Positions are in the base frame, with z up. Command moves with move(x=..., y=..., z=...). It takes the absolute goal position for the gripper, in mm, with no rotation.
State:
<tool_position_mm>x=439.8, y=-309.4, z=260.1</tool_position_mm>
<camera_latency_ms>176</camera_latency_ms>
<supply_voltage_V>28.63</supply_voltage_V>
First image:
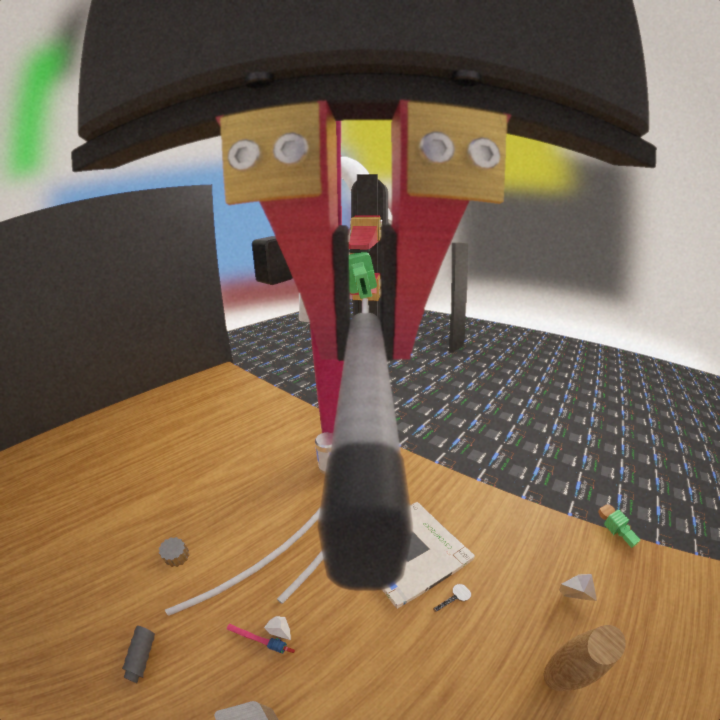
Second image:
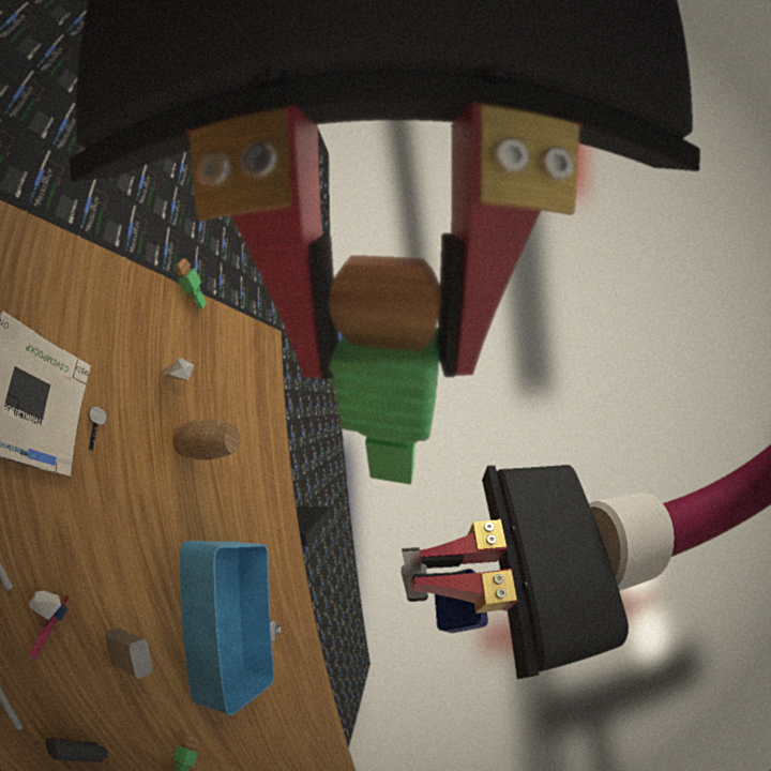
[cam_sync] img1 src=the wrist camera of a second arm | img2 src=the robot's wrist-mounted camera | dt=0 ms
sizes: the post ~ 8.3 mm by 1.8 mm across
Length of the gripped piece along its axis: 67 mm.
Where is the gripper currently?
x=439.8, y=-309.4, z=260.1
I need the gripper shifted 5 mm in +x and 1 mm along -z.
move(x=444.8, y=-309.4, z=259.1)
